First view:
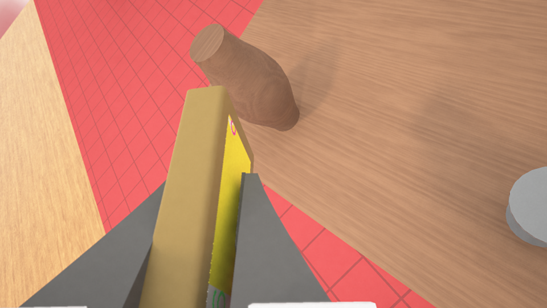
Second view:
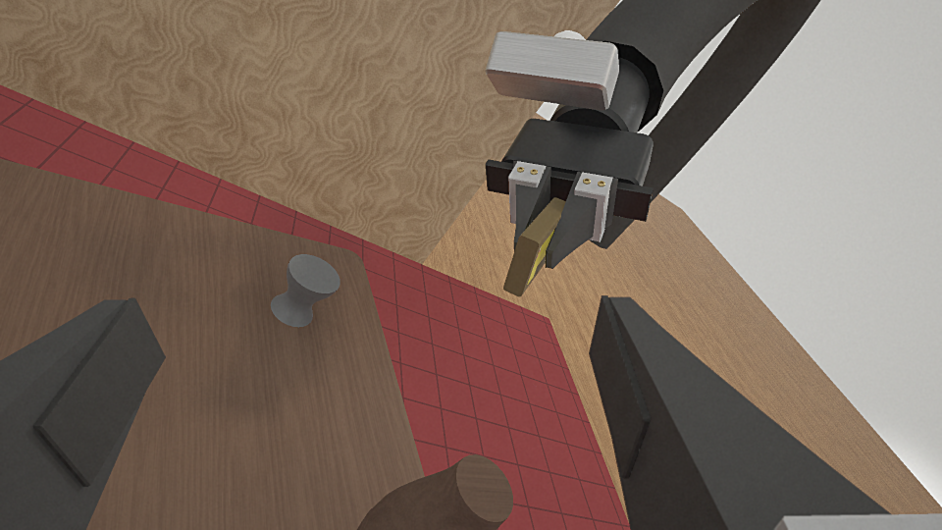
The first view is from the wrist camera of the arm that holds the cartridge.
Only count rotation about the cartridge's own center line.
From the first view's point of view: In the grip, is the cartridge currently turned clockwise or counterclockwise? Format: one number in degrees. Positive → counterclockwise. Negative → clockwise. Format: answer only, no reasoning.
11.1
